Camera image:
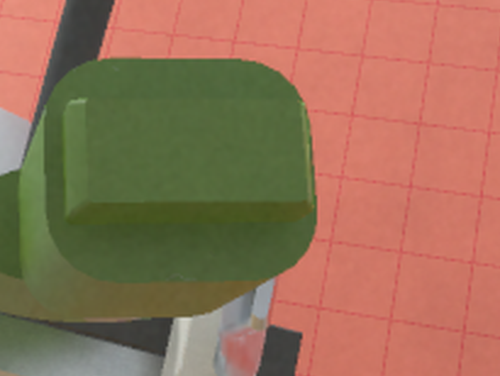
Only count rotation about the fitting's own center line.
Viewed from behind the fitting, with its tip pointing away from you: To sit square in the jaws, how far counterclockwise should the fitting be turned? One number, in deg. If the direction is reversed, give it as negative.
15

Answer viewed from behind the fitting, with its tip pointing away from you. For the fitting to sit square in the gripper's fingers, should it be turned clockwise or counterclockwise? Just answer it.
Counterclockwise

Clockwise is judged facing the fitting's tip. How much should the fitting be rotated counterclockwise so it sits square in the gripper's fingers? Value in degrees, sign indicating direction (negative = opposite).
-15
